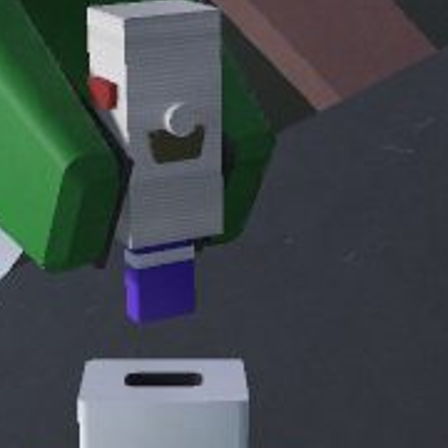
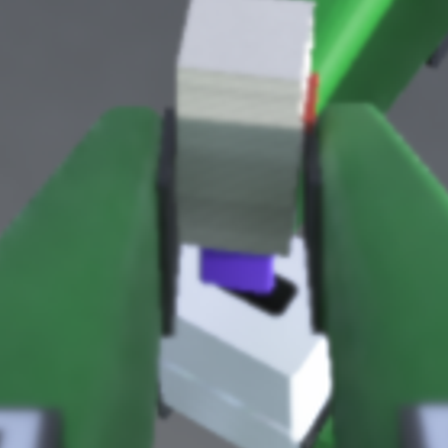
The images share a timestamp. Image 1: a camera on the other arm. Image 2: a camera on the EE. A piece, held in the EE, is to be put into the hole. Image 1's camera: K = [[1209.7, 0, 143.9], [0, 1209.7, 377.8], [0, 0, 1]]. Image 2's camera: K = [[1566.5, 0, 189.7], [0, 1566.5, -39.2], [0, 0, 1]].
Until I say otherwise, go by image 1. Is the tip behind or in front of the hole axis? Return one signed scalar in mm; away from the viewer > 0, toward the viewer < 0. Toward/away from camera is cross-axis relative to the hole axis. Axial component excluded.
3.7

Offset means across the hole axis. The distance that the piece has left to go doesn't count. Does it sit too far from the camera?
Yes.

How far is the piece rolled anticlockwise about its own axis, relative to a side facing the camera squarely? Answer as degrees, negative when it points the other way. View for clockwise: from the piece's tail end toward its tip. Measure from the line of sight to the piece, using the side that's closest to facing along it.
24.2

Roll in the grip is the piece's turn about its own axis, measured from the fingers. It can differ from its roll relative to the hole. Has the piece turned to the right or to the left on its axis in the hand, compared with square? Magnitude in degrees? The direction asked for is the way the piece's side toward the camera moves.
Left, 7.5 deg

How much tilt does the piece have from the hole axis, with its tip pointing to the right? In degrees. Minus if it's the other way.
1.0

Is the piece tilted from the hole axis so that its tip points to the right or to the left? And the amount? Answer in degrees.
Right, 1.0 deg

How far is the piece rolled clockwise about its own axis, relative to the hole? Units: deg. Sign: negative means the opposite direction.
-25.3

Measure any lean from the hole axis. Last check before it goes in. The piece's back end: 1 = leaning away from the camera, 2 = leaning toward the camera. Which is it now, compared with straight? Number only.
2

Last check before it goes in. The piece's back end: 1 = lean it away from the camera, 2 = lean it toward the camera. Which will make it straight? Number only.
1

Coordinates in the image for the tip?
(161, 313)

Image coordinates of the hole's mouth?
(163, 379)

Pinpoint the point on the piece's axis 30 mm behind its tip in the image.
(153, 51)

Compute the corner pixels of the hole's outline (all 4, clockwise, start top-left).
(127, 373), (200, 373), (201, 385), (126, 386)

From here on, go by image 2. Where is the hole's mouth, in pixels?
(255, 284)

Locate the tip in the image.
(236, 275)

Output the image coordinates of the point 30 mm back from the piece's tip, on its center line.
(245, 69)

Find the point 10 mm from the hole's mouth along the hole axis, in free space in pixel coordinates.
(252, 231)

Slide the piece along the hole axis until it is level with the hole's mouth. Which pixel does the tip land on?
(238, 311)

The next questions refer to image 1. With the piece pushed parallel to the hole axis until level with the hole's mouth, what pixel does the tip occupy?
(161, 369)
